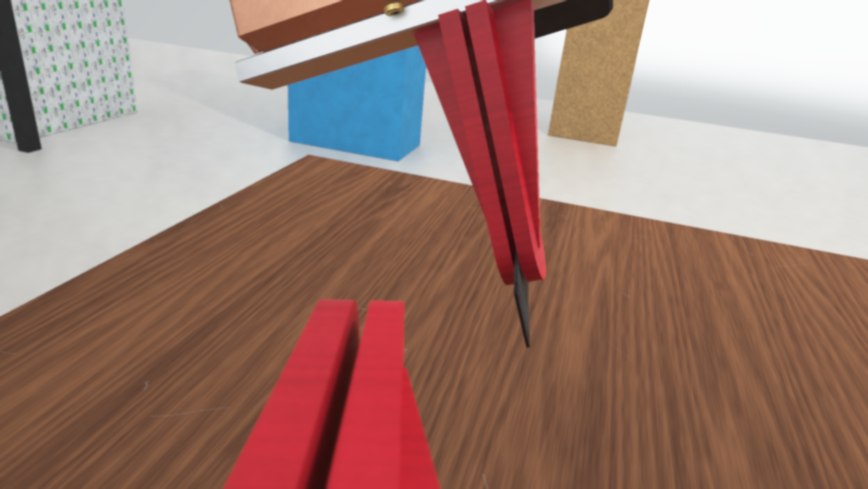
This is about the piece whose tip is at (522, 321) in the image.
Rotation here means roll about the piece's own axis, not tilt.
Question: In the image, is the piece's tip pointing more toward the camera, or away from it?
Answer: toward
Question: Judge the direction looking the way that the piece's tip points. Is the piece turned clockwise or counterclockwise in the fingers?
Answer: counterclockwise
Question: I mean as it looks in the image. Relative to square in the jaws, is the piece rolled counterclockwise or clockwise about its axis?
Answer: clockwise
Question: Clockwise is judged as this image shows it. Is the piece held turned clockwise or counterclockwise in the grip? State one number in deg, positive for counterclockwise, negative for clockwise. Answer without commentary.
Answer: -5
